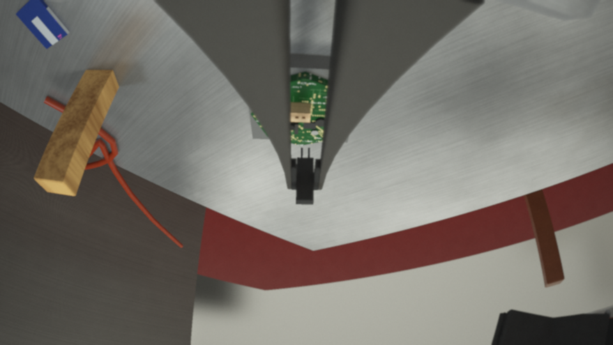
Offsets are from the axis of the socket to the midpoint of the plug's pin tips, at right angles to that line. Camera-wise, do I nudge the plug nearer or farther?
farther
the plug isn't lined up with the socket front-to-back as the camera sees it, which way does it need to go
back, away from the camera
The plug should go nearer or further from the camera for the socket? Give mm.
Further, 2.2 mm.
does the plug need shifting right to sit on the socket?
no
